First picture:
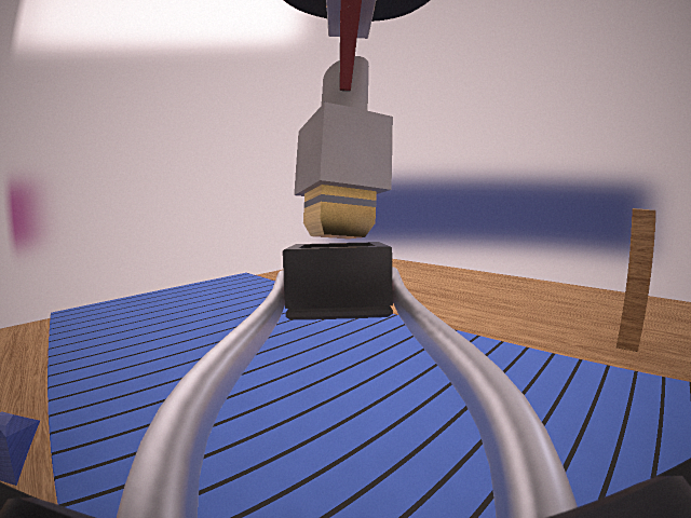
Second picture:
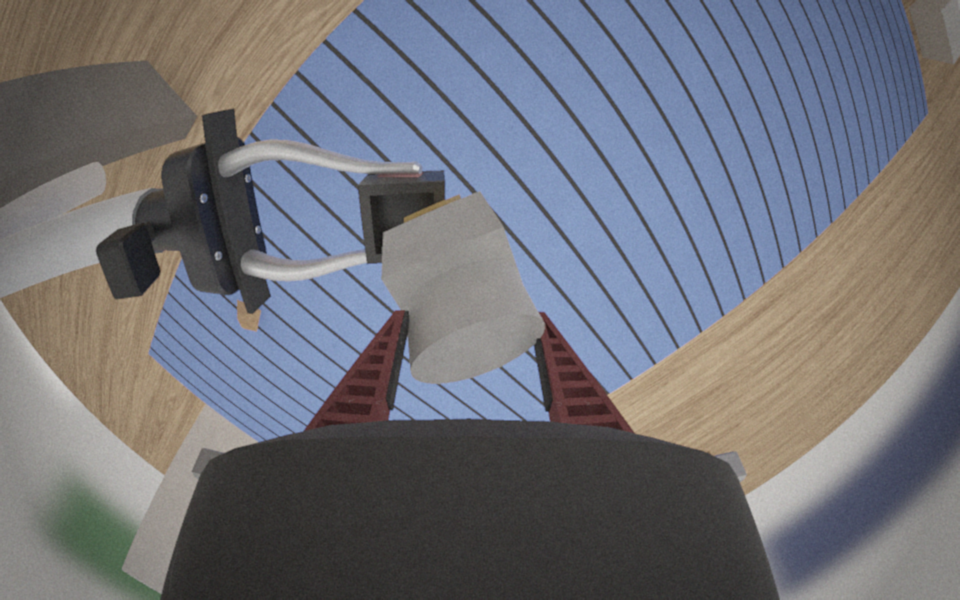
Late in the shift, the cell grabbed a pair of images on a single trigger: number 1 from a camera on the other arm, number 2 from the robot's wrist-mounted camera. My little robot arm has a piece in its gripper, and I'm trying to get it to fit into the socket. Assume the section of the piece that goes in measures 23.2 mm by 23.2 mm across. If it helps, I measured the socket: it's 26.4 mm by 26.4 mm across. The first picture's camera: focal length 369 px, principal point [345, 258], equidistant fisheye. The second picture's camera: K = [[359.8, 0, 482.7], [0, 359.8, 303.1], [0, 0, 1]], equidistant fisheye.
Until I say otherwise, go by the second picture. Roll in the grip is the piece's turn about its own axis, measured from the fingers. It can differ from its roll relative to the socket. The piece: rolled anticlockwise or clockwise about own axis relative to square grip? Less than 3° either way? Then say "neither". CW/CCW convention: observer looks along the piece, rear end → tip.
anticlockwise
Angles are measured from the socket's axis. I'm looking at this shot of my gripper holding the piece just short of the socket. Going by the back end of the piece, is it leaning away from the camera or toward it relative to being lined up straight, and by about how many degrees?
Away from the camera, 3.4°
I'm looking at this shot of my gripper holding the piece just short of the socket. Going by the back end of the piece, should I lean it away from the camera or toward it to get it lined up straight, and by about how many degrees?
Toward the camera, 3.4°
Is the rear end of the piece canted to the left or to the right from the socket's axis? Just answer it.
right
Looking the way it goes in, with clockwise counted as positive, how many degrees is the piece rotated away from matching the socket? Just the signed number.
-21.1
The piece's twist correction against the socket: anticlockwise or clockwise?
The twist correction is clockwise.
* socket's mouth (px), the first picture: [337, 245]
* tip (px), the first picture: [337, 236]
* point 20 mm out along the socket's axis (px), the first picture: [335, 191]
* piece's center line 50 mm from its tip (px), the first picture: [342, 122]
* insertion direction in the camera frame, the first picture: [0.03, 1.00, 0.09]
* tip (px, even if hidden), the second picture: [441, 224]
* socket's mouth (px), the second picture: [403, 224]
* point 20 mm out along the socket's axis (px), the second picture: [399, 242]
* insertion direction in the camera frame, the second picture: [-0.12, -0.53, 0.84]
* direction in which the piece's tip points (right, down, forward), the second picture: [-0.21, -0.59, 0.78]
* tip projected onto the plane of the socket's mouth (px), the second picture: [440, 222]
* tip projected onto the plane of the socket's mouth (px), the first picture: [337, 243]
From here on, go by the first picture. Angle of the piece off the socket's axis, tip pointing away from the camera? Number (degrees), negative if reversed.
-5.4
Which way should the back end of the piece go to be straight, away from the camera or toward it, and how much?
Toward the camera, 5.4 degrees.
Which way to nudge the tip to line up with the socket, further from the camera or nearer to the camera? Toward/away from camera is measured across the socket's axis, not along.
nearer
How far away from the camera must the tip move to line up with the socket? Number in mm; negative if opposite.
-16
